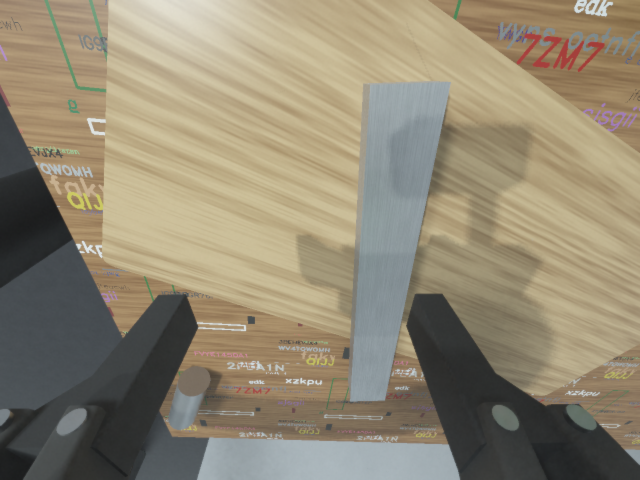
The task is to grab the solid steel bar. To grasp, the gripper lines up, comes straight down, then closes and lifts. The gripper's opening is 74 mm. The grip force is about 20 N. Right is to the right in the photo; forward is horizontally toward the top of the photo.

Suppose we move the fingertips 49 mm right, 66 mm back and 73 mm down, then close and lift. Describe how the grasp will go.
It's held firmly, and lifts cleanly.

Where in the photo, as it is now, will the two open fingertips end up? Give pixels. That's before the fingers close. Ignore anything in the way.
(326, 296) and (429, 295)
